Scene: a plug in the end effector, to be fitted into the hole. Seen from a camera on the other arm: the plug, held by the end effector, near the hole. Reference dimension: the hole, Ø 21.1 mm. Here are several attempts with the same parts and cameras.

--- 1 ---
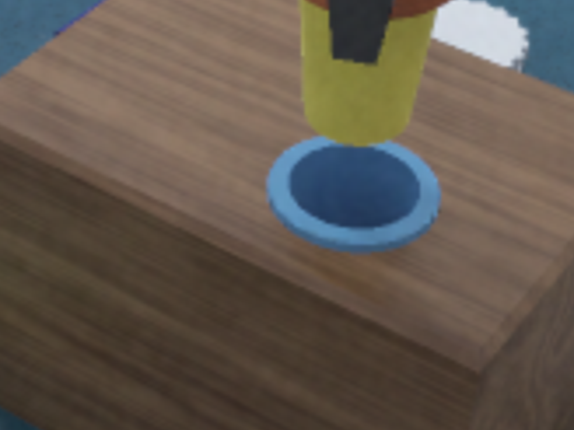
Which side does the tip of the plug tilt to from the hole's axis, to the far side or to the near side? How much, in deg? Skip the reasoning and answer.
5° to the far side

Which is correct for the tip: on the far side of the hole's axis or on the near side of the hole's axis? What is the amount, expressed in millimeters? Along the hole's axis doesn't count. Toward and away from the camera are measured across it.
4.0 mm to the far side

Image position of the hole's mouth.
(354, 185)

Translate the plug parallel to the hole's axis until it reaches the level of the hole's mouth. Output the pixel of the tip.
(349, 169)

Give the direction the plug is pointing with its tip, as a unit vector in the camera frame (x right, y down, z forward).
[0.01, 0.68, 0.73]

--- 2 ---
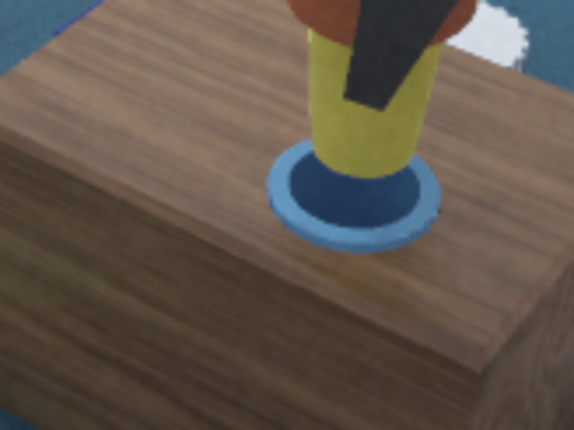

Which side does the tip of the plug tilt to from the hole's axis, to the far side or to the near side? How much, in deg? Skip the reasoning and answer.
3° to the far side

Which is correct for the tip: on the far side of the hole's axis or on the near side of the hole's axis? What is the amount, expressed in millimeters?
6.3 mm to the far side

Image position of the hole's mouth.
(354, 185)

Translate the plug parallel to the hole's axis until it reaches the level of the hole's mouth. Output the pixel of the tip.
(360, 161)

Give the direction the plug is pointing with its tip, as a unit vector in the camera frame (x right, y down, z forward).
[0.00, 0.71, 0.71]

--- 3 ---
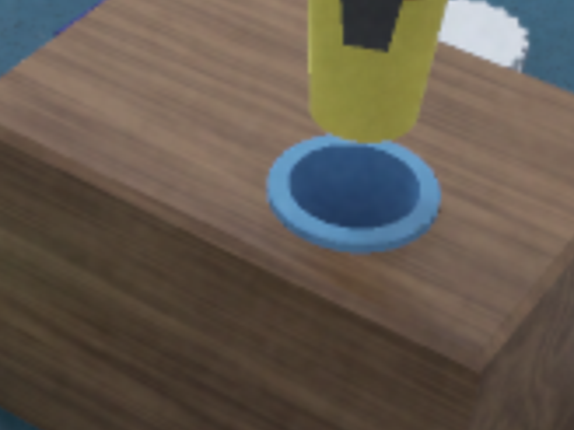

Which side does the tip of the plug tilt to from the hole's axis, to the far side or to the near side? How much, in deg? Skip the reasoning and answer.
0°

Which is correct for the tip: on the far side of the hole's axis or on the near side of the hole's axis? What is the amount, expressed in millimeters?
0.0 mm

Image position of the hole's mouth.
(354, 185)

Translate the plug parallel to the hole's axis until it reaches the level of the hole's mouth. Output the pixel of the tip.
(354, 185)

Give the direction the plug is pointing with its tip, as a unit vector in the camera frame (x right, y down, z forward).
[-0.01, 0.74, 0.67]

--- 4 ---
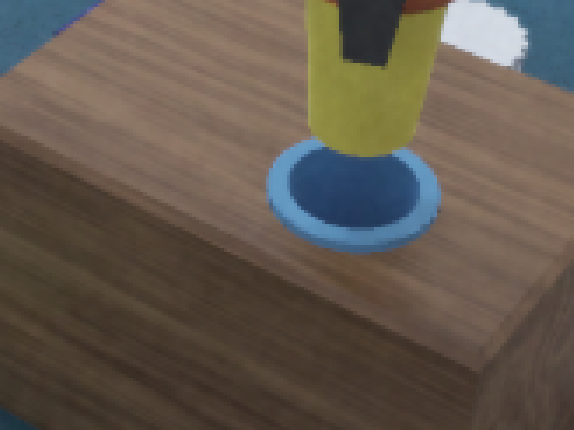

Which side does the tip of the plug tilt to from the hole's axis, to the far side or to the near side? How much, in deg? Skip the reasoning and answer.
0°

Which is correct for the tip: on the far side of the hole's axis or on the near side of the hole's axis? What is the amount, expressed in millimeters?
0.2 mm to the near side

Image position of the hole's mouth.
(354, 185)

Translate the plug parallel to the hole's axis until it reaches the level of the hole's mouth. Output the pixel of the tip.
(354, 186)

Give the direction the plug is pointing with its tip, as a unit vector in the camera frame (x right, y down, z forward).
[-0.01, 0.74, 0.67]

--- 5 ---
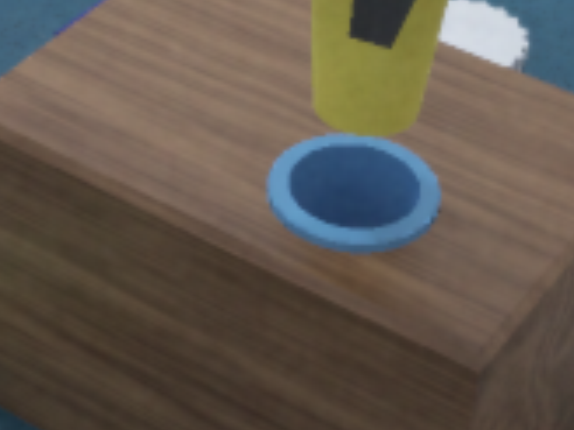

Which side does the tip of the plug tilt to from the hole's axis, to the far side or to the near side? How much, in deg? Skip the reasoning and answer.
0°

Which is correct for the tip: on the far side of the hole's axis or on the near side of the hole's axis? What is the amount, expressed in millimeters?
3.8 mm to the far side

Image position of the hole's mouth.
(354, 185)

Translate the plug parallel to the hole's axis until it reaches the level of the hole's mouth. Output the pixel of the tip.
(357, 170)

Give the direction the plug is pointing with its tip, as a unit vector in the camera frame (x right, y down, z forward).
[-0.02, 0.75, 0.67]

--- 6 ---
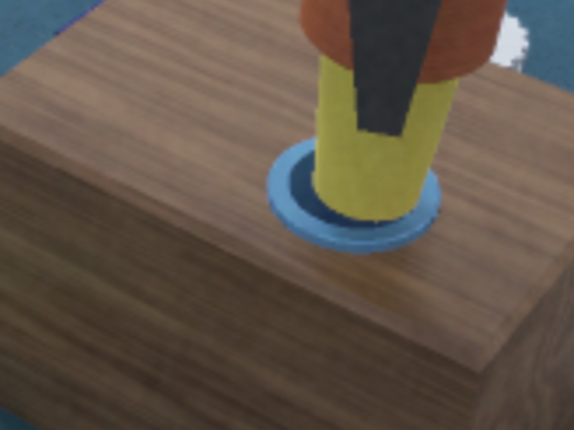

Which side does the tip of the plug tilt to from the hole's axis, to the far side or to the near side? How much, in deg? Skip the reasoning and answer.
2° to the near side

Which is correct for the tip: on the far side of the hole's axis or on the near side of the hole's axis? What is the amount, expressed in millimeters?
4.9 mm to the near side

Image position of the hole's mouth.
(354, 185)

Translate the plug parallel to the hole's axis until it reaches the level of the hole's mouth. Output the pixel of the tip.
(364, 206)

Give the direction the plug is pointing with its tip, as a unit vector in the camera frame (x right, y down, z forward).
[-0.07, 0.76, 0.65]
